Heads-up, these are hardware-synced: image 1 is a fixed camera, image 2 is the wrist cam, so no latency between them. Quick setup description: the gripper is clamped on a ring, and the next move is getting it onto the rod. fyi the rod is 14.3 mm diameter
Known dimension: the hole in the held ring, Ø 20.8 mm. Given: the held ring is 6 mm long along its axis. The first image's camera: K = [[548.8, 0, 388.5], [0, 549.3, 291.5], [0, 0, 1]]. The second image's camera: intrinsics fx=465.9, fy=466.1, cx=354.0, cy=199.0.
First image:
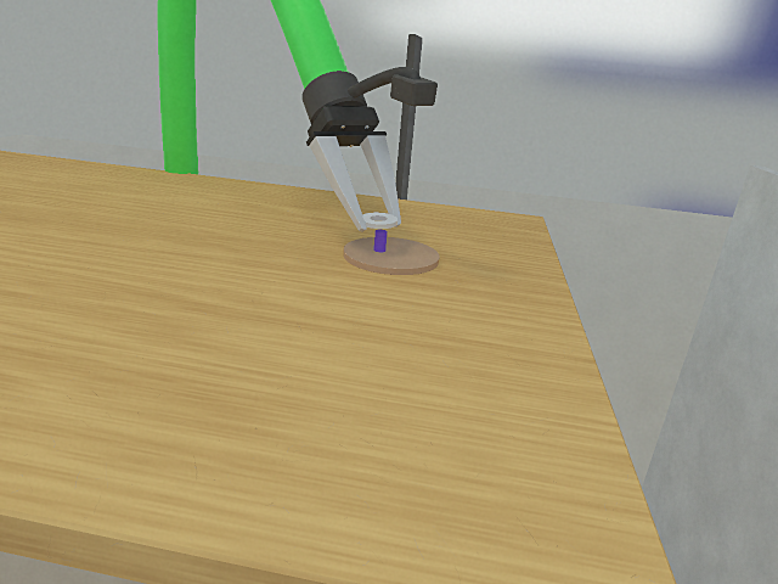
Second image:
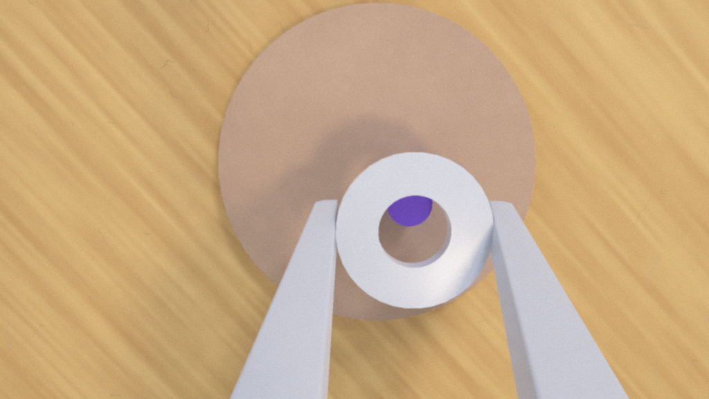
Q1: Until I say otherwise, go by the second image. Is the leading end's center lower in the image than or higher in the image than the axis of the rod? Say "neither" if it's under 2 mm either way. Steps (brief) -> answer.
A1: Leading end at [412, 228], rod at [409, 203]
Gap along the axis ≈ 8.5 mm
Pushed straight on, it lands at [409, 223]
Its miss has a component of 19.6 px toward the bottom of the picture
Scale that way ≈ 3.17 px/mm
Offset = 19.6 / 3.17 = 6.2 mm
So: Lower
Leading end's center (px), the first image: [378, 222]
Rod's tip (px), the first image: [381, 231]
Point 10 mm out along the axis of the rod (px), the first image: [381, 223]
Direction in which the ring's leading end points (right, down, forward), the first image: [-0.05, 0.90, 0.43]
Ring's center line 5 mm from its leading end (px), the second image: [414, 231]
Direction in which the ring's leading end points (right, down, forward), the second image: [-0.02, -0.11, 0.99]
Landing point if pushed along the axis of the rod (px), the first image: [378, 229]
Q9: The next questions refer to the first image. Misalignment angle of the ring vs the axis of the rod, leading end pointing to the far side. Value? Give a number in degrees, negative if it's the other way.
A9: 2
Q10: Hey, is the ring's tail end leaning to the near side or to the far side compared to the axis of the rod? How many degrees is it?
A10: Near side, 2 degrees
